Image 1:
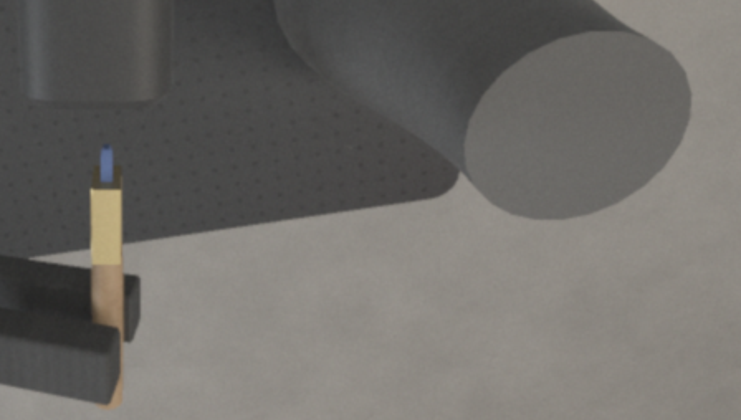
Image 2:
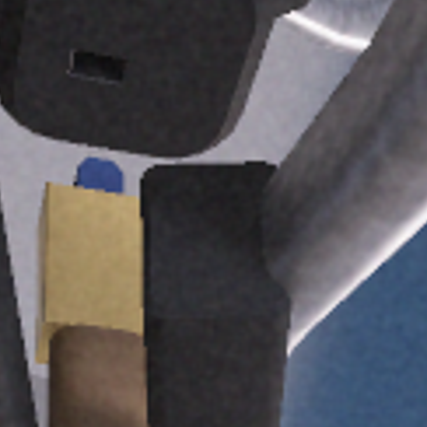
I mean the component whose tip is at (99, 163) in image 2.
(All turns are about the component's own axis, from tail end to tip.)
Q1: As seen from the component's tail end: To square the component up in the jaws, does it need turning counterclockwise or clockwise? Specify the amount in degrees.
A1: 14 degrees counterclockwise
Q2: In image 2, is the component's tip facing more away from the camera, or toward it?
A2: Away
